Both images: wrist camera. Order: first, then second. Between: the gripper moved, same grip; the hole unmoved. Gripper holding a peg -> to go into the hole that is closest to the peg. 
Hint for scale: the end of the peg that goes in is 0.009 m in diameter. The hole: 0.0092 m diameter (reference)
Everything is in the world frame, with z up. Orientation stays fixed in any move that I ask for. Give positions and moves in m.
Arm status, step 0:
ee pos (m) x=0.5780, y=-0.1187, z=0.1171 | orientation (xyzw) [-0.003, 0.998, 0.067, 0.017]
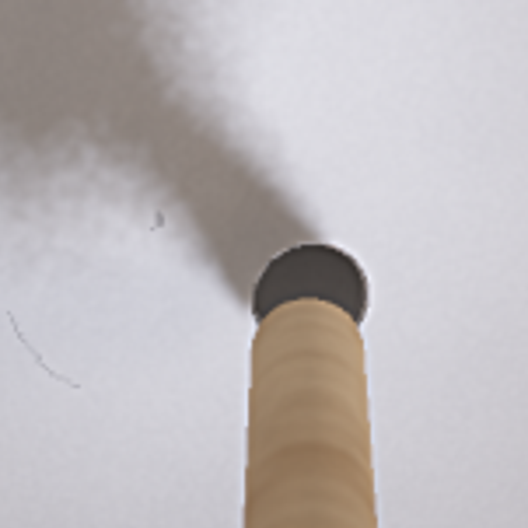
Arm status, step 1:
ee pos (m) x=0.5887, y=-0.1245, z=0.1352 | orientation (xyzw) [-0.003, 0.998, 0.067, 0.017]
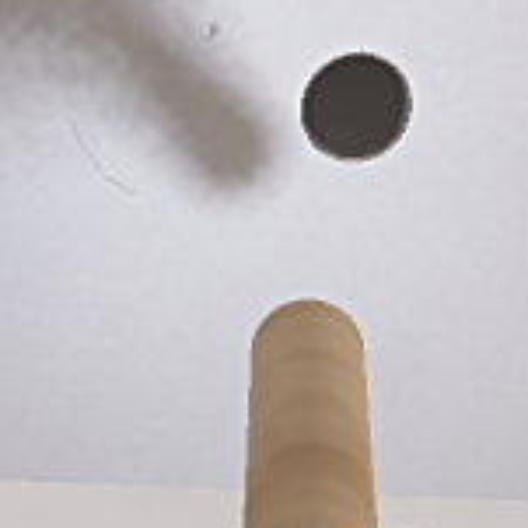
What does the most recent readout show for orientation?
[-0.003, 0.998, 0.067, 0.017]

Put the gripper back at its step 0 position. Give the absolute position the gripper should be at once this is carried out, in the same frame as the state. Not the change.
x=0.5780, y=-0.1187, z=0.1171
